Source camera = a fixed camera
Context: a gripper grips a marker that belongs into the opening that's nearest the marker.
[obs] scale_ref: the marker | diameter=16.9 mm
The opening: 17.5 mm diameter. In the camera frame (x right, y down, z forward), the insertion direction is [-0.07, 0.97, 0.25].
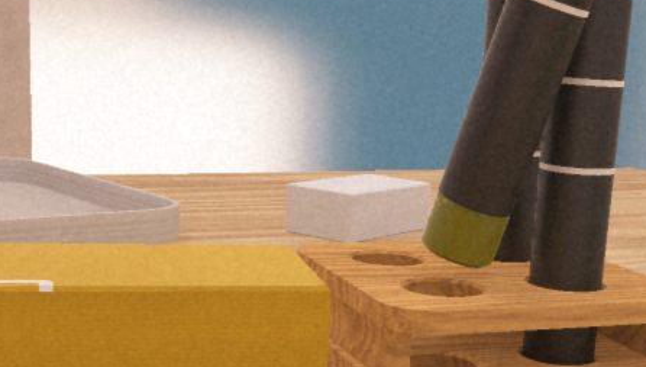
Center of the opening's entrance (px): (443, 286)
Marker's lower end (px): (455, 253)
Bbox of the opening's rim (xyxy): [403, 278, 482, 296]
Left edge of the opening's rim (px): (403, 284)
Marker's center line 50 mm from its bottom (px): (536, 36)
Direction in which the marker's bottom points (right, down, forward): [-0.33, 0.88, 0.35]
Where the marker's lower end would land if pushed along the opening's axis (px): (453, 281)
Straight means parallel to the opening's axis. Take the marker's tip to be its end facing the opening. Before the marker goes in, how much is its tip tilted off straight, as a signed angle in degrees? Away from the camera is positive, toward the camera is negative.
+6.4°
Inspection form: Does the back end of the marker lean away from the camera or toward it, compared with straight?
The back end leans 6.4° toward the camera.
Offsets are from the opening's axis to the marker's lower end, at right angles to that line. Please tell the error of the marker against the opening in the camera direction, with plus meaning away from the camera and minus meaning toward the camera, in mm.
+6.6 mm
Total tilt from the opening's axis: 16.7 deg
